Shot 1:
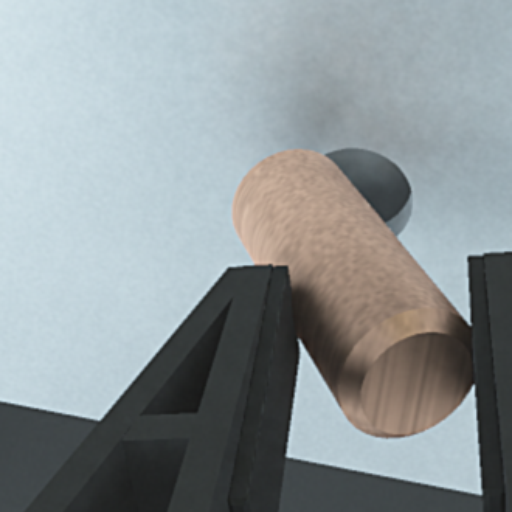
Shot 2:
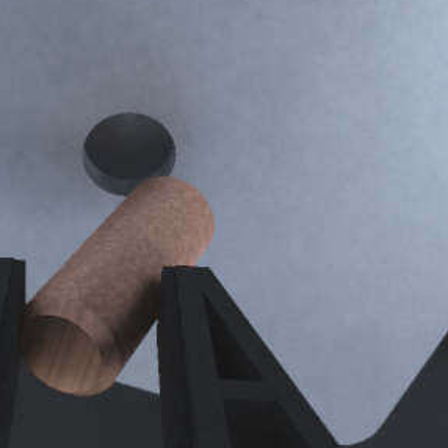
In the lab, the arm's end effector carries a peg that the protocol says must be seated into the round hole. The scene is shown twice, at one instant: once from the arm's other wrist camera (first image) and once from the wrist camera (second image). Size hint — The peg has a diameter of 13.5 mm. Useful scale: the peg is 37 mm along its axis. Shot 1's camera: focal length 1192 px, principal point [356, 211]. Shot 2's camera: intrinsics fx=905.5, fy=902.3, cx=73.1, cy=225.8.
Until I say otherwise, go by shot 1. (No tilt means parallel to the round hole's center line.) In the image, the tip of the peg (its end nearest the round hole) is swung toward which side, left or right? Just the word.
left
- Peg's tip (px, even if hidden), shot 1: [286, 199]
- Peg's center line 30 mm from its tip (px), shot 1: [386, 340]
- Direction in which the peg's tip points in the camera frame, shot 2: [0.43, -0.44, 0.79]
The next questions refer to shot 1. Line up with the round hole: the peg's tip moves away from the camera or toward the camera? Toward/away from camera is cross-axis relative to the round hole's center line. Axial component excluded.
Away
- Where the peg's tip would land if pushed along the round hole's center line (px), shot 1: [293, 166]
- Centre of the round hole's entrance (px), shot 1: [353, 201]
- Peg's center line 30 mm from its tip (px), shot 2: [86, 321]
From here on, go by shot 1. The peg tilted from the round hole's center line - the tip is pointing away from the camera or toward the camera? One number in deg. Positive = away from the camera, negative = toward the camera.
5
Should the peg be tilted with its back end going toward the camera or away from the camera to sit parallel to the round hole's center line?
Away
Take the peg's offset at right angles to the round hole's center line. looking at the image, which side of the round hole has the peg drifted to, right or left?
left
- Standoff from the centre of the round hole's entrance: 8.2 mm
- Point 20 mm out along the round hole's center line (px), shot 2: [130, 222]
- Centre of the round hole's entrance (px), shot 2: [128, 155]
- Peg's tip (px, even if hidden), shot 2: [173, 214]
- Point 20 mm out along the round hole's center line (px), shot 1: [345, 292]
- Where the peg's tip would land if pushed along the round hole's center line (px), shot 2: [170, 187]
